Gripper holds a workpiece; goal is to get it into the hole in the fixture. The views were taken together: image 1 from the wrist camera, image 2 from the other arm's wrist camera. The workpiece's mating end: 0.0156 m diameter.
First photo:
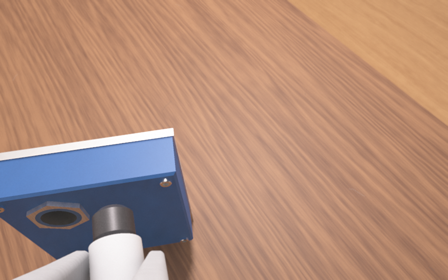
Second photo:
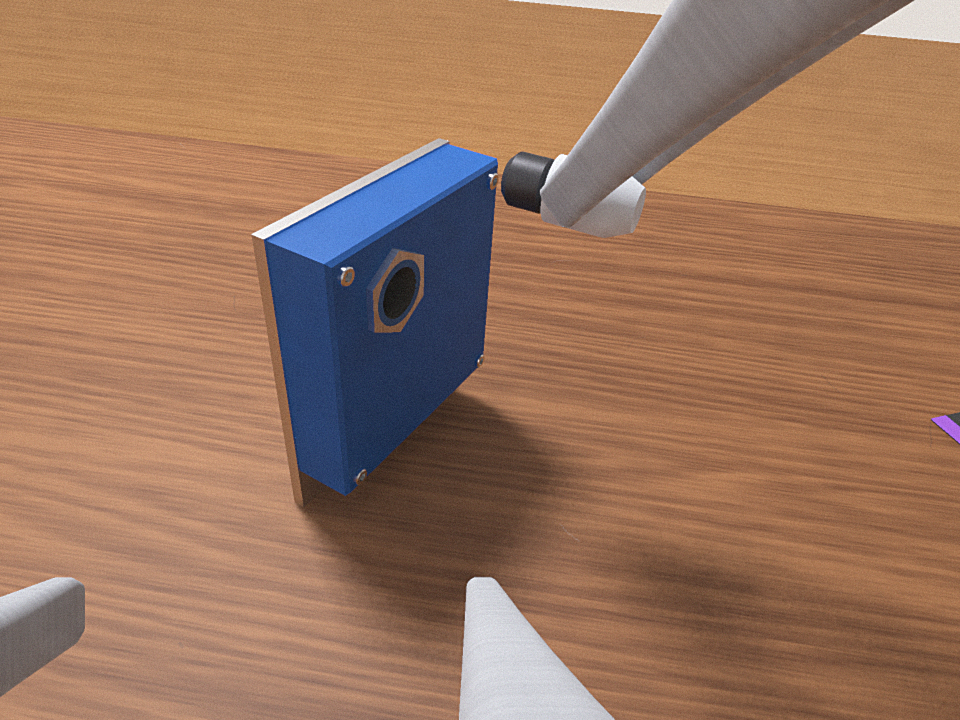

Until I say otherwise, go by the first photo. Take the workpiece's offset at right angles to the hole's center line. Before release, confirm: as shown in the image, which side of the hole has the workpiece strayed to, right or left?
Right
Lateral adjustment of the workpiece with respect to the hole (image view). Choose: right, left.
Left
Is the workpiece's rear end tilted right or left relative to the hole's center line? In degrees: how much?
right, 5°
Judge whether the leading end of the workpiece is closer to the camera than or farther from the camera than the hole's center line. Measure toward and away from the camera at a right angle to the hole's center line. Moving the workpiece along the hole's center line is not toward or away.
closer
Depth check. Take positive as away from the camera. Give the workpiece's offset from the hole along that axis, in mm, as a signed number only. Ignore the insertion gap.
-38.0
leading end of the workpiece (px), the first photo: [112, 210]
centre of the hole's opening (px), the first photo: [58, 218]
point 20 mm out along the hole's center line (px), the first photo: [54, 259]
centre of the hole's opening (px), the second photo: [399, 293]
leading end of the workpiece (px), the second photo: [508, 176]
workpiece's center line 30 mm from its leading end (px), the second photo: [607, 202]
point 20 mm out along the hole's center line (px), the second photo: [457, 316]
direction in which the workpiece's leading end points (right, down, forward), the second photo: [-0.90, -0.32, 0.30]
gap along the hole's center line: 14.8 mm
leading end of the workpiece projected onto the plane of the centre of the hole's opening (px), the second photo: [465, 163]
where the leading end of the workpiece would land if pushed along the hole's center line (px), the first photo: [112, 178]
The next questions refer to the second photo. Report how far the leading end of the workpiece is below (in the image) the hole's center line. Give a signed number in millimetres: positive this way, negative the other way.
-41.6
